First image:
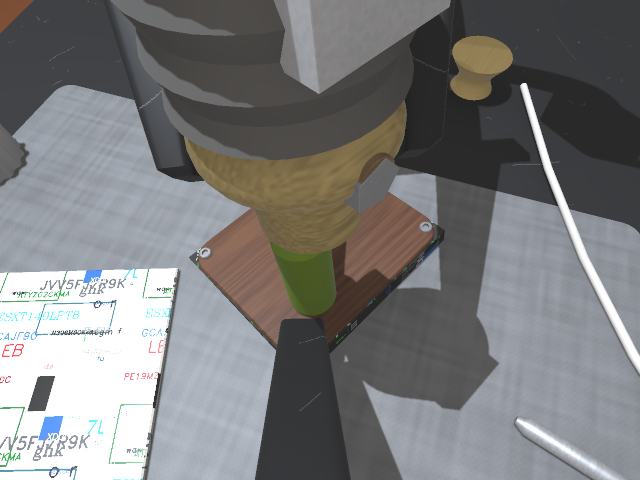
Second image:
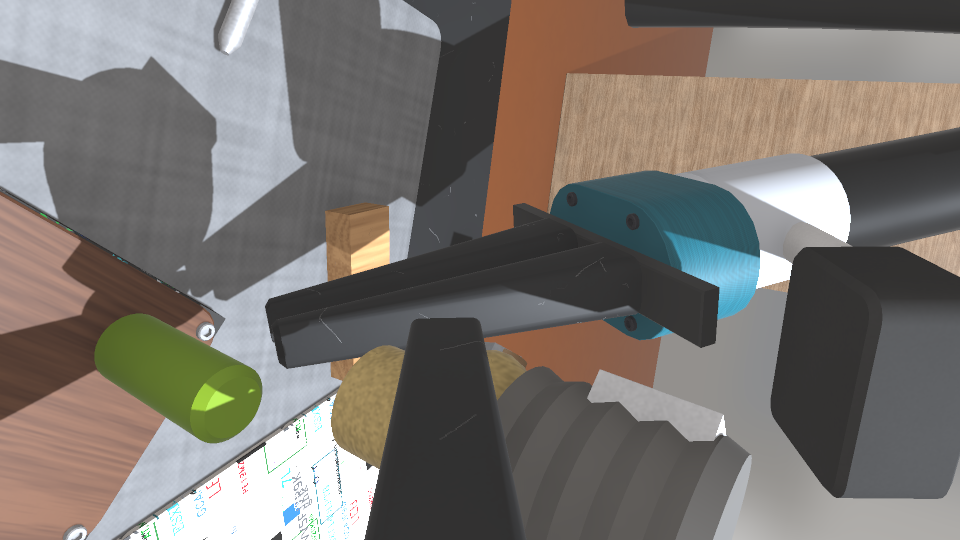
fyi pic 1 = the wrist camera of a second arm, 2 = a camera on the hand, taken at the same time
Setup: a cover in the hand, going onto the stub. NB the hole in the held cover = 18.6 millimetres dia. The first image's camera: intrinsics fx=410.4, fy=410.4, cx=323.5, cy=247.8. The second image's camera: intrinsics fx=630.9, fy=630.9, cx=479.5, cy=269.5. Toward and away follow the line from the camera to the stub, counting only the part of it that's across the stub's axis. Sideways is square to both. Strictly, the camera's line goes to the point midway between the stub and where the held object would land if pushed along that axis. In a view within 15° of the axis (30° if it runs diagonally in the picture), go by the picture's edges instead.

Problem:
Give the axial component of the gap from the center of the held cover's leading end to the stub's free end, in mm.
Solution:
28

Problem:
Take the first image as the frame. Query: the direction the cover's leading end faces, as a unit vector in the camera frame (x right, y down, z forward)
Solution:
[0.08, 0.54, 0.84]

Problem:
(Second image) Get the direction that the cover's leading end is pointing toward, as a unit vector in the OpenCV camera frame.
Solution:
[-0.82, -0.25, 0.51]

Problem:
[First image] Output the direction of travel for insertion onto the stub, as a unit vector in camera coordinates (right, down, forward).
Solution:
[0.08, 0.54, 0.84]

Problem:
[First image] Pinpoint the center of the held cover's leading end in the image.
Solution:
(310, 210)

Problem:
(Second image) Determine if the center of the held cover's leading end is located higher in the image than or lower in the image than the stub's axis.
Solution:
higher

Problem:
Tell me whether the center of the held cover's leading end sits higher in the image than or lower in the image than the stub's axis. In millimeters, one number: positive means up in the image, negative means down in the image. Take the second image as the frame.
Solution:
15

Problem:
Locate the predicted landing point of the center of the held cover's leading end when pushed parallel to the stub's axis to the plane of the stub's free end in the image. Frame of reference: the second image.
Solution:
(282, 354)

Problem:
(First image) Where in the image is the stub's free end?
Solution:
(298, 232)

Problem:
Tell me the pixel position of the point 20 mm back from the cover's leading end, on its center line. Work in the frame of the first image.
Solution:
(299, 142)

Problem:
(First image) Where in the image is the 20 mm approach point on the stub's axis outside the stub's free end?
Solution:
(288, 187)

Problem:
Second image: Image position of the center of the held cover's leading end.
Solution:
(371, 397)

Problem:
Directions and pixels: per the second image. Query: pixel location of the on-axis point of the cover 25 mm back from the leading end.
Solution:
(468, 444)

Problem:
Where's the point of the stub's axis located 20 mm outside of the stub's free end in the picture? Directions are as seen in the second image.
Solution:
(295, 443)

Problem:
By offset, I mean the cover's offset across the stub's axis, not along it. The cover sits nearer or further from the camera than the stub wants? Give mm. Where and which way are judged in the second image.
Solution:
Further, 4 mm.

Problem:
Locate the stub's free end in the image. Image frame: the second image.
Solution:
(233, 407)

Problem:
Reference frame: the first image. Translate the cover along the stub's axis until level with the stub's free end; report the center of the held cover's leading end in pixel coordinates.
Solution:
(321, 271)

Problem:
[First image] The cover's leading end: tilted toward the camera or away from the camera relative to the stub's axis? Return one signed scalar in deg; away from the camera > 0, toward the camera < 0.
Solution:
0
